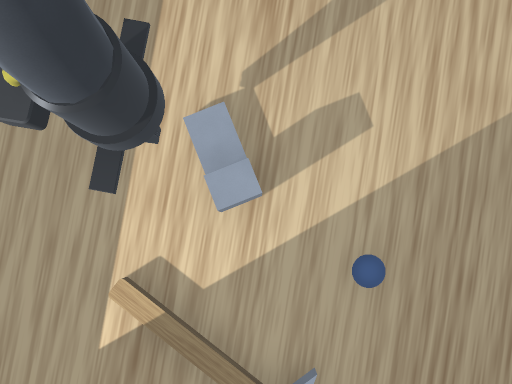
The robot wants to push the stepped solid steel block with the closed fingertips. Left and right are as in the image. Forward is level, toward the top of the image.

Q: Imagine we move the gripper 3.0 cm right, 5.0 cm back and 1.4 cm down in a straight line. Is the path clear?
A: Yes.
